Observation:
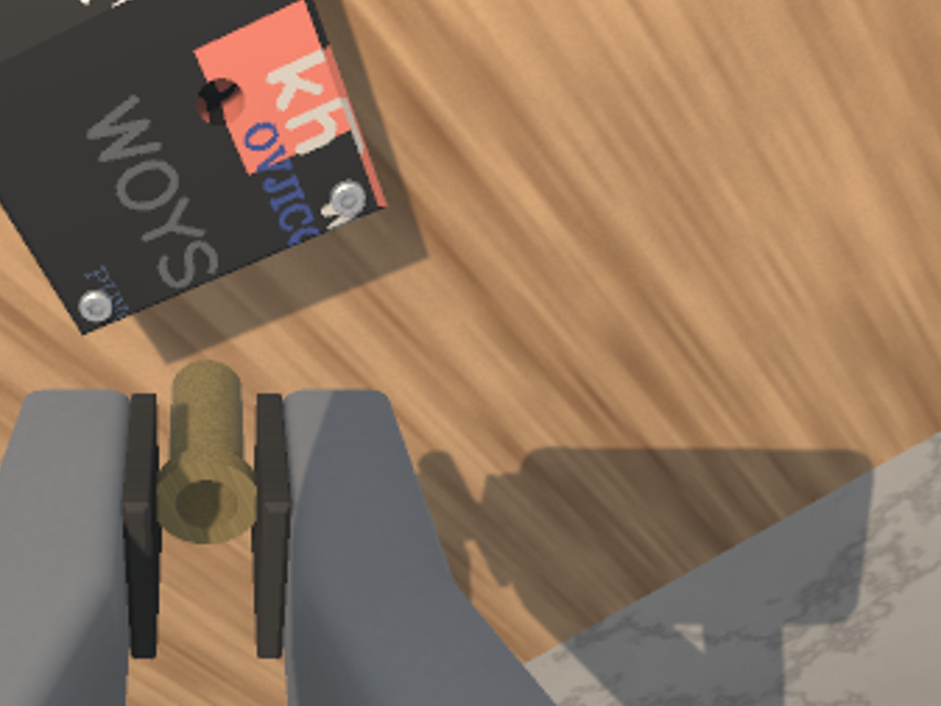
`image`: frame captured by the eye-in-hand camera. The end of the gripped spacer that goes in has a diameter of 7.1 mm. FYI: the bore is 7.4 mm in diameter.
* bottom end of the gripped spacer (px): (206, 389)
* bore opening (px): (220, 102)
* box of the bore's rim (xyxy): [196, 78, 244, 125]
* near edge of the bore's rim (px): (216, 78)
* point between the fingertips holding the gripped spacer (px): (206, 469)
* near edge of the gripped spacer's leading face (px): (200, 360)
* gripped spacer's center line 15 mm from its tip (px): (206, 482)
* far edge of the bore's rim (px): (224, 125)
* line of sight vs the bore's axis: 24°
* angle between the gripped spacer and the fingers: 0°
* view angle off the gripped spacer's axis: 34°
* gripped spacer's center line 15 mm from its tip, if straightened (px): (220, 488)
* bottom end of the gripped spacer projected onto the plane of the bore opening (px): (163, 87)
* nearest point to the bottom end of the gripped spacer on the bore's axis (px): (290, 405)

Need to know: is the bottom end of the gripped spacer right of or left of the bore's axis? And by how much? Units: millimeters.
left, 8.0 mm

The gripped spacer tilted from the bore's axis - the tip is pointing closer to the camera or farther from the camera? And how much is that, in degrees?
farther, 4°

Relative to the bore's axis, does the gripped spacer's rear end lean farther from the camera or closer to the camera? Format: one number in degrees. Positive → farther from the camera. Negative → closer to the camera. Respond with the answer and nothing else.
-4

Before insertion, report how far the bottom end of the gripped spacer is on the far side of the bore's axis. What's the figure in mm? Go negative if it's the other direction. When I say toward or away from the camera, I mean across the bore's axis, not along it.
-4.1

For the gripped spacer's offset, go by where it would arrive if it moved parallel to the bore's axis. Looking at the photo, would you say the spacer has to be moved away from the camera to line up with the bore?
Yes
